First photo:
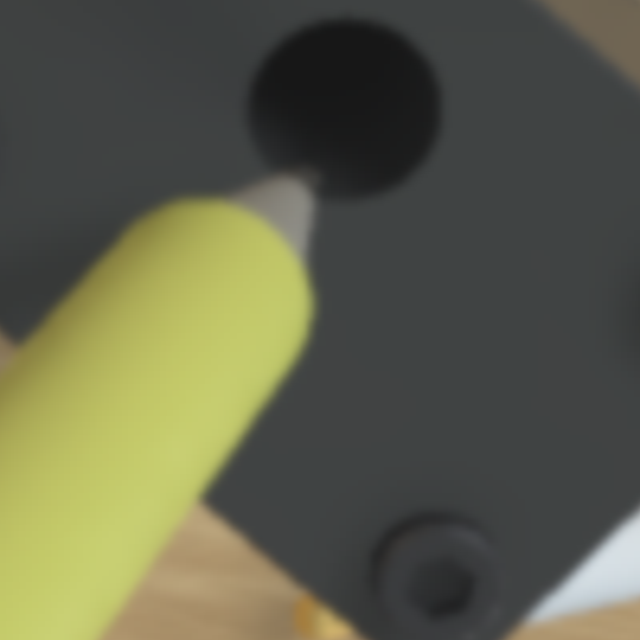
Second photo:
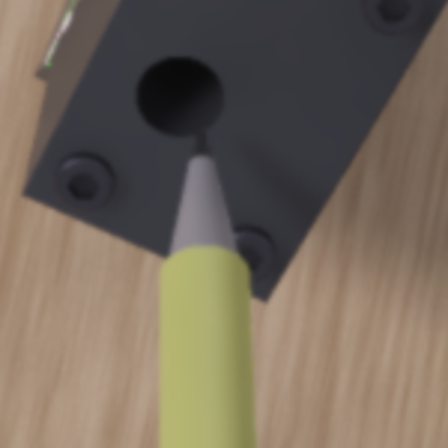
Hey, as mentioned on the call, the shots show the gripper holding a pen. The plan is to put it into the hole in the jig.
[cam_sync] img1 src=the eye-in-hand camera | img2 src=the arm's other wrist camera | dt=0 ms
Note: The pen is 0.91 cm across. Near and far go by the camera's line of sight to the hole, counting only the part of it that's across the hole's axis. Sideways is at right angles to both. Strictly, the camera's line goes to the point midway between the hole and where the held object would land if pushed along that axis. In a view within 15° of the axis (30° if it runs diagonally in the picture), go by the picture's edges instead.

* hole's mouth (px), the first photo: x=344, y=110
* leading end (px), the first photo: x=306, y=175
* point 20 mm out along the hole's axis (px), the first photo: x=392, y=239
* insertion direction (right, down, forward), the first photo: [0.11, -0.24, 0.97]
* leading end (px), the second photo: x=201, y=131
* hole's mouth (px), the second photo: x=180, y=97
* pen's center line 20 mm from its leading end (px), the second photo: x=204, y=265
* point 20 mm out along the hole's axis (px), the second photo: x=173, y=179
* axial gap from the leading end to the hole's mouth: 4.9 mm
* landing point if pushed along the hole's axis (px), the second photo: x=202, y=111
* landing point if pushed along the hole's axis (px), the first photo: x=297, y=145
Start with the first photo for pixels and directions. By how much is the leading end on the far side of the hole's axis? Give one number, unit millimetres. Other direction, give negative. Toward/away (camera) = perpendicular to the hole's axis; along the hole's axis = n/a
1.0
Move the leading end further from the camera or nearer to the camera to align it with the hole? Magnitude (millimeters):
nearer, 1.0 mm
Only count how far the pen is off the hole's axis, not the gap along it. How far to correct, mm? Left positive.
-2.8 mm
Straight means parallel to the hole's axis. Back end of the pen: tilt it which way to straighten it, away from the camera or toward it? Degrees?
Away from the camera, 8°
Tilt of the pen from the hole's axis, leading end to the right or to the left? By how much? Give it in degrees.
right, 15 degrees
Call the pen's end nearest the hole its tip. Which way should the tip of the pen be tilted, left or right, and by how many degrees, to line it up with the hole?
Left, 15 degrees
